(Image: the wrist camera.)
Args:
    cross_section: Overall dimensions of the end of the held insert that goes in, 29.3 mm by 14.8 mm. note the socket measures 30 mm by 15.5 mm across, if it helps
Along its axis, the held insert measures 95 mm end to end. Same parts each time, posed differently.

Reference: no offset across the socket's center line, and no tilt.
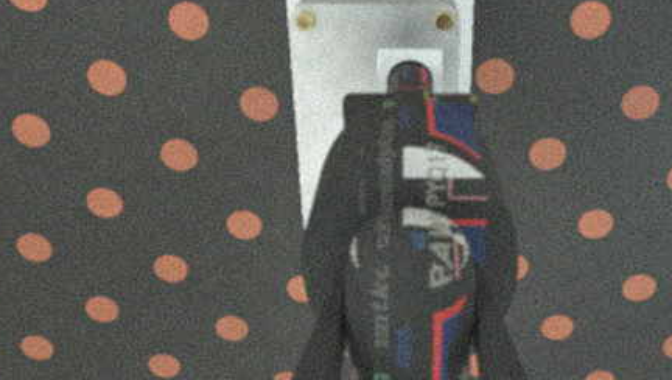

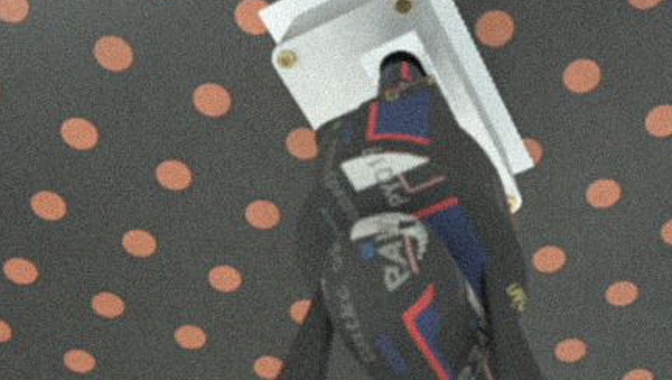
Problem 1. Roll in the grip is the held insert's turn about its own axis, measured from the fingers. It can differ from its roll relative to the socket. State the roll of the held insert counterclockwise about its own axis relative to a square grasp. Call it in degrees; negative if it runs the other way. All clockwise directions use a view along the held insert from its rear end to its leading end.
26.3
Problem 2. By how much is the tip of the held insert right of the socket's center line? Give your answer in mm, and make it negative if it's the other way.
0.0
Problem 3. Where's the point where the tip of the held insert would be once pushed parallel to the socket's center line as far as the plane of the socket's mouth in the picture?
[410, 87]

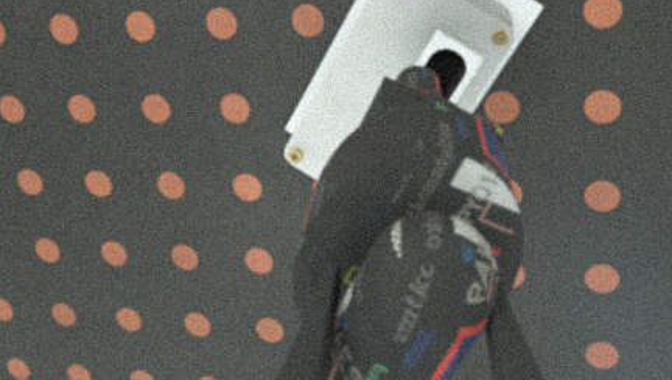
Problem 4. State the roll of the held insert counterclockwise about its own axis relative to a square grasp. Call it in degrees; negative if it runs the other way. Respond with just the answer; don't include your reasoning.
-25.4
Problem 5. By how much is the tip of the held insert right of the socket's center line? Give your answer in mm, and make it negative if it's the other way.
-7.6
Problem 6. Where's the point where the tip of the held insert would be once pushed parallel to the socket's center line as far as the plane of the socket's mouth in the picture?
[419, 72]
